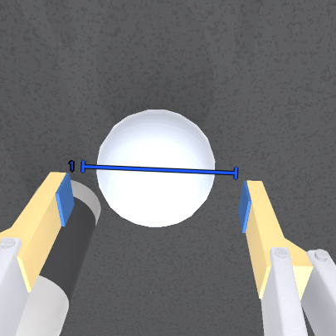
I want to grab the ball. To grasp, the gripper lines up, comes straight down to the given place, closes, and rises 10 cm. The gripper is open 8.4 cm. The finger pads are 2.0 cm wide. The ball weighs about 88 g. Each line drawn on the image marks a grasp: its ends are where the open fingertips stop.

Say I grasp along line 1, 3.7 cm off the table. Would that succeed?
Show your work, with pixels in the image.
Open fingertips: (83, 166) and (235, 173)
Way in: clear.
The fingers overlap it by 2.8 cm from their tips.
Width at the pads: 6.3 cm
Once gripped, the pads press on it about 10° from head-on.
Weight: about 88 g
Center of mass: (156, 167), 0.2 cm horizontally from the middle of where it's gripped
The pads can hold that.
Answer: Yes
